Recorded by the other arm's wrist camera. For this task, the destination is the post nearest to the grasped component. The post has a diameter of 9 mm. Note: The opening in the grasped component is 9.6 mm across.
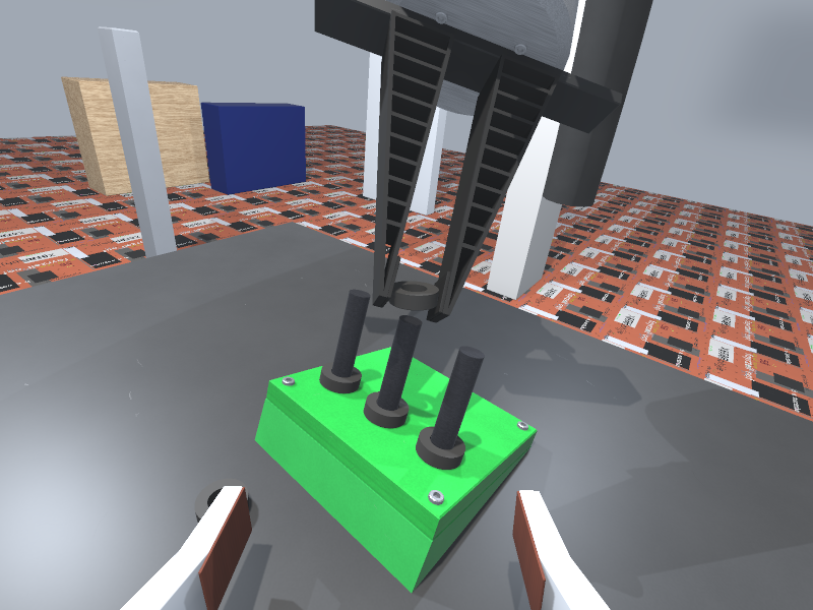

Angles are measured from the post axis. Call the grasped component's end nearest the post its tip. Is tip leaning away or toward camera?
away
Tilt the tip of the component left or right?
Left
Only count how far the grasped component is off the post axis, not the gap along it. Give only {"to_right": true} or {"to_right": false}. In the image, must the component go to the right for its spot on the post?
{"to_right": true}
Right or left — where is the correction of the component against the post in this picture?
Right
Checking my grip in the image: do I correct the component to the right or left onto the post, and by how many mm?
Right, 0.9 mm
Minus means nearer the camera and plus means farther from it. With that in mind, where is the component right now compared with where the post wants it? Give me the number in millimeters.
-4.1 mm
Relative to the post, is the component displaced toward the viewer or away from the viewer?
Toward the viewer
